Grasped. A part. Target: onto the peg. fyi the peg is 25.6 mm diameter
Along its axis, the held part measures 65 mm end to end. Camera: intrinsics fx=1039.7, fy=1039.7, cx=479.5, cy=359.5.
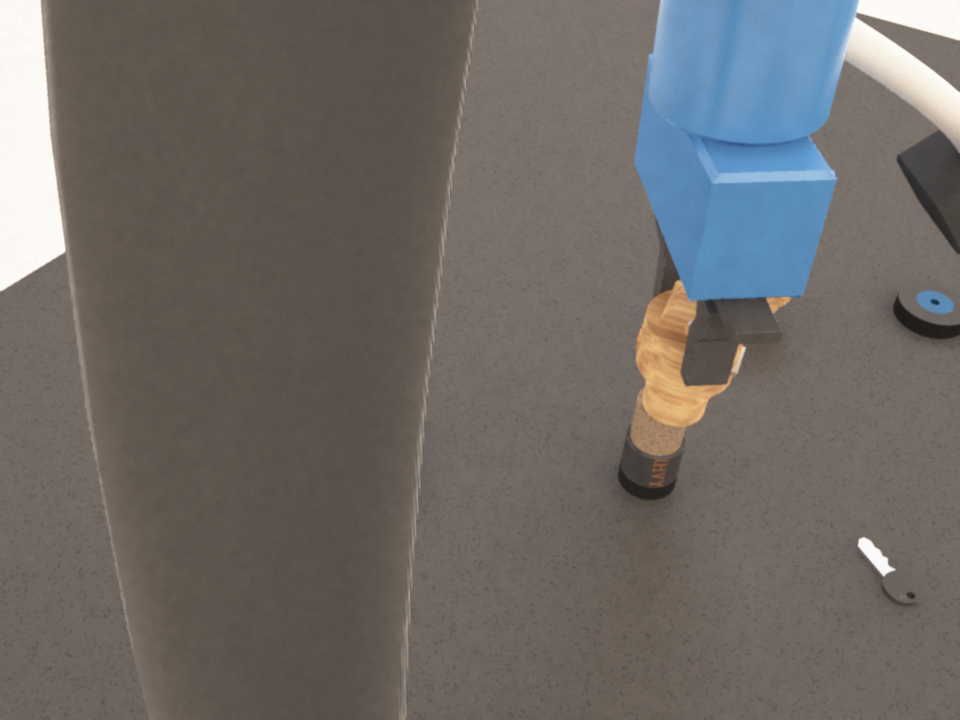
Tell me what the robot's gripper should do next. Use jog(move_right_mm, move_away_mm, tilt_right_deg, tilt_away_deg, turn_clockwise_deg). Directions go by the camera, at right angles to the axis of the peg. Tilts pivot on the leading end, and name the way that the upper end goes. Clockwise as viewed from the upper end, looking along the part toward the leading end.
jog(-4.5, 0.8, -2, 1, 0)
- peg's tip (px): (663, 402)
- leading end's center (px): (673, 403)
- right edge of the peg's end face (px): (690, 408)
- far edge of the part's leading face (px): (678, 382)
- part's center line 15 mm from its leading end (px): (679, 381)
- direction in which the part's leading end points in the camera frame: [-0.06, 0.71, 0.70]
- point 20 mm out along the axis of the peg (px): (670, 371)
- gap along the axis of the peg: 1 mm
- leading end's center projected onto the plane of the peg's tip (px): (672, 405)
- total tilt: 2°
